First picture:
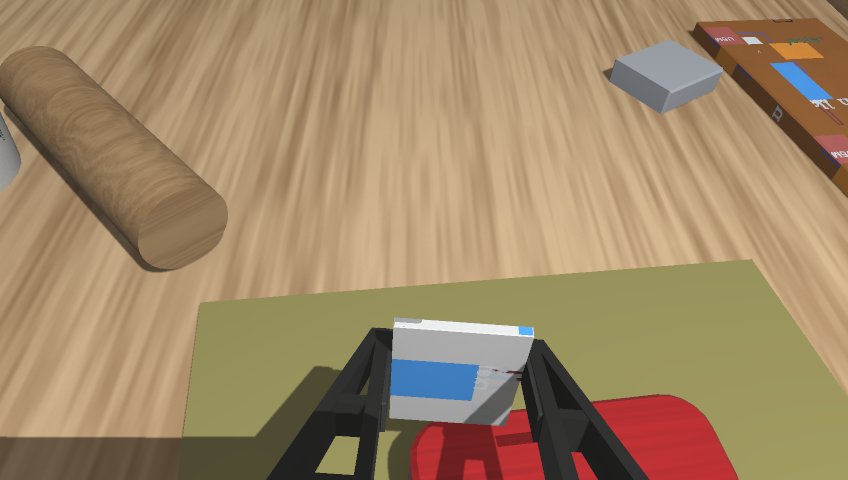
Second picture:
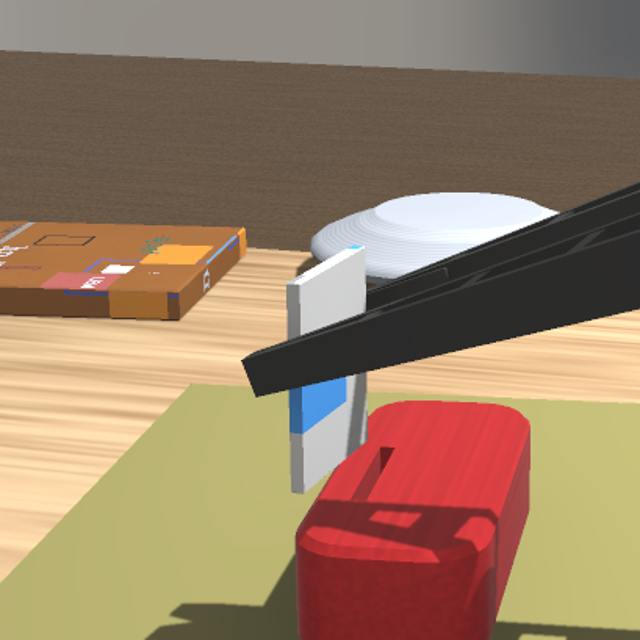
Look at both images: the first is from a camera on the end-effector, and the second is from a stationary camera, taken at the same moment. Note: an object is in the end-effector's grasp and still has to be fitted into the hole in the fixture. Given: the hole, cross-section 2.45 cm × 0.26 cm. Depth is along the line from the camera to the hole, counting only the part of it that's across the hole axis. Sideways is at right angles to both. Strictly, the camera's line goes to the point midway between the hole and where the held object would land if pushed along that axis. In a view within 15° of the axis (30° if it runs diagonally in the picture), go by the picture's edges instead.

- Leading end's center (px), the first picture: (447, 418)
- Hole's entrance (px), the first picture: (549, 435)
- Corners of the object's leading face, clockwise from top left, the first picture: (390, 409), (504, 417), (505, 426), (389, 418)
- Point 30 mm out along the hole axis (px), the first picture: (582, 360)
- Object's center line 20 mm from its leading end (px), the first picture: (456, 365)
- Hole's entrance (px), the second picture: (373, 472)
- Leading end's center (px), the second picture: (330, 466)
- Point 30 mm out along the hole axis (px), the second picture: (370, 299)
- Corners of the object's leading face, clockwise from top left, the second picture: (291, 493), (355, 440), (367, 441), (304, 494)
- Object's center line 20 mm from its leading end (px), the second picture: (328, 340)
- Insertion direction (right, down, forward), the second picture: [-0.01, 0.97, 0.24]
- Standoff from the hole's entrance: 10 mm
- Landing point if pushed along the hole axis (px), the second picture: (332, 528)
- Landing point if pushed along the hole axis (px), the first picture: (443, 440)
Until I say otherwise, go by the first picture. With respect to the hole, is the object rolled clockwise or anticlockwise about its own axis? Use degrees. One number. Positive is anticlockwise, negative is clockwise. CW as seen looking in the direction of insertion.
-11
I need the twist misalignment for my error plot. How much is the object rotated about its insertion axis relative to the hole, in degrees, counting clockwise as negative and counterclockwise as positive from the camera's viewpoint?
-11°
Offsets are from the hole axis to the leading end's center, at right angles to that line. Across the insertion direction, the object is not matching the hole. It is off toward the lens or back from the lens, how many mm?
Toward the lens, 10 mm.
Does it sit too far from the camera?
No.
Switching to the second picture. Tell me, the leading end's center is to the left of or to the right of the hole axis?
Left
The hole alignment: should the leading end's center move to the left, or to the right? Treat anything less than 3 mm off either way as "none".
Right
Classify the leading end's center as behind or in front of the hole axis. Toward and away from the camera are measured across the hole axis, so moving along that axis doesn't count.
In front
